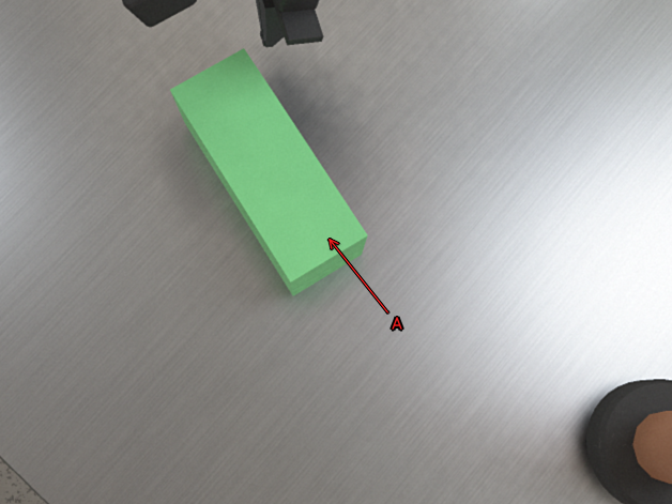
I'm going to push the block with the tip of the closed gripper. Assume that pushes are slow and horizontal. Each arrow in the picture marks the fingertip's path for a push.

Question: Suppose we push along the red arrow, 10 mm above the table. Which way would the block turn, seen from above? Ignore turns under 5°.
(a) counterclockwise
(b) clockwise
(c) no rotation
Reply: c
